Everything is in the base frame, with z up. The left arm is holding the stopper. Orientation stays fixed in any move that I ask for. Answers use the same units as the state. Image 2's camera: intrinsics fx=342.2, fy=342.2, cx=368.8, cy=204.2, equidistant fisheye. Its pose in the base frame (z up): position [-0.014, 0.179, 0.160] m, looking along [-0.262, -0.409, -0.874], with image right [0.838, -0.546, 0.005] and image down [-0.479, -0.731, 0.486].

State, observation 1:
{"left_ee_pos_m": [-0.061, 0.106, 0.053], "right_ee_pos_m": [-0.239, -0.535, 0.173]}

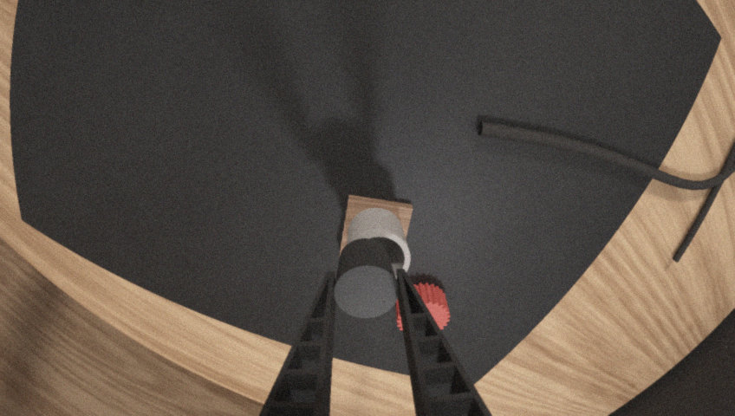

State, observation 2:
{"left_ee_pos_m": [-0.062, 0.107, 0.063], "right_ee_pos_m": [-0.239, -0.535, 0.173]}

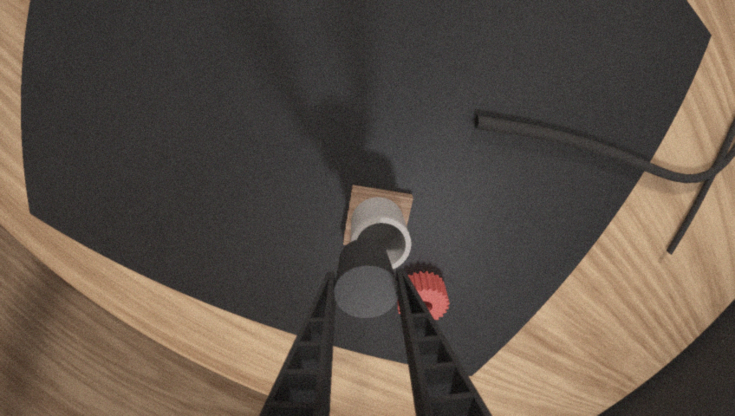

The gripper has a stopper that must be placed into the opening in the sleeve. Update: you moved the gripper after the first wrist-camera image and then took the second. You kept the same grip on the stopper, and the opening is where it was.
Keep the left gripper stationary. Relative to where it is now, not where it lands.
[0.000, 0.000, 0.000]
